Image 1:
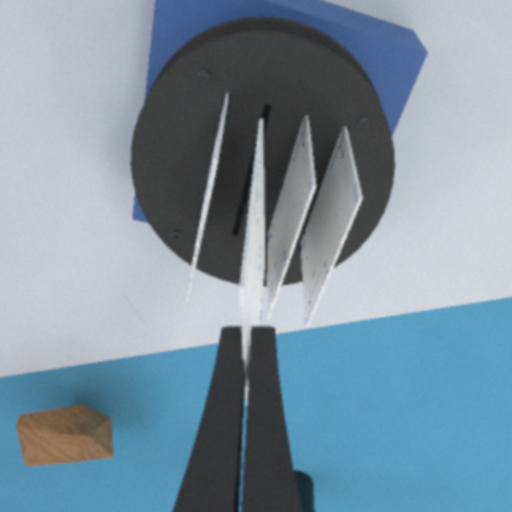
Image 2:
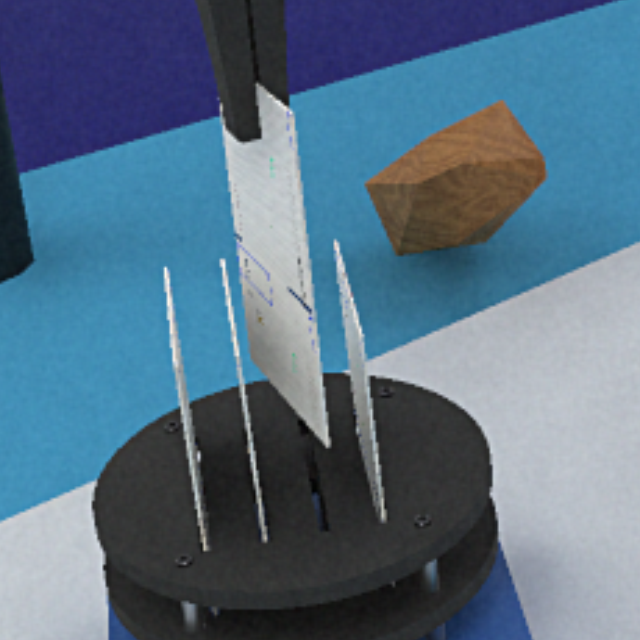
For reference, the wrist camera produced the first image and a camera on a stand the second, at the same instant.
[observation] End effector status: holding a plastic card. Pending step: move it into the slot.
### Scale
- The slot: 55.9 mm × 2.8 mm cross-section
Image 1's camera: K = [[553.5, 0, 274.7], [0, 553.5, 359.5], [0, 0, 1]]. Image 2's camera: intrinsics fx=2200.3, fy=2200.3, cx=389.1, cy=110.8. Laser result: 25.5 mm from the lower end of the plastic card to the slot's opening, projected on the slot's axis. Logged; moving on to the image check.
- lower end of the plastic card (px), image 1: (262, 195)
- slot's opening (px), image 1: (250, 175)
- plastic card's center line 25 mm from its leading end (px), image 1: (259, 235)
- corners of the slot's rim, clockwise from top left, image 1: (264, 103), (272, 105), (237, 236), (231, 234)
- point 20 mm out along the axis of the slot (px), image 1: (248, 200)
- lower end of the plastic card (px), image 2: (288, 400)
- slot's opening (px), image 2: (313, 472)
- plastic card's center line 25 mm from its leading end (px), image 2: (278, 311)
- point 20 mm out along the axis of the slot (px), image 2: (303, 405)
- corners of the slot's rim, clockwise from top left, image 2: (297, 419), (307, 418), (330, 530), (319, 532)
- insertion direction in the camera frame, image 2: [0.10, 0.92, 0.38]
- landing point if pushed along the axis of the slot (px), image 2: (300, 487)
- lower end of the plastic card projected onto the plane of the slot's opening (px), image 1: (263, 163)
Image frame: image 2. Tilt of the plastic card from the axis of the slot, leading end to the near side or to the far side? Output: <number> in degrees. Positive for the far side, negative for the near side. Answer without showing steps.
-1.9
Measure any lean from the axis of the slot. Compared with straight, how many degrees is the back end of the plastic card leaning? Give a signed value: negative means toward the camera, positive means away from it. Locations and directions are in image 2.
+1.9°
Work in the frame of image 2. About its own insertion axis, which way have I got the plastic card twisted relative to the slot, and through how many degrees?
Counterclockwise, through 15.4 degrees.
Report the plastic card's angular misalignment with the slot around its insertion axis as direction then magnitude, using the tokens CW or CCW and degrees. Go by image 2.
CCW 15.4
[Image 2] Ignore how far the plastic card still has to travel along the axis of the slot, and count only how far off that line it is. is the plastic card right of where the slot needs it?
no
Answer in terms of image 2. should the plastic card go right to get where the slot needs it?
yes
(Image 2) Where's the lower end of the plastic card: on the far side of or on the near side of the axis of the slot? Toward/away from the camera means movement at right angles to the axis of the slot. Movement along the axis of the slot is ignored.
near side
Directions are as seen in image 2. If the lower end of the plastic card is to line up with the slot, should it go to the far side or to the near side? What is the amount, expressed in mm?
6.4 mm to the far side
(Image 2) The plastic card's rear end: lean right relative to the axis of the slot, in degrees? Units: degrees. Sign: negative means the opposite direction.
1.3
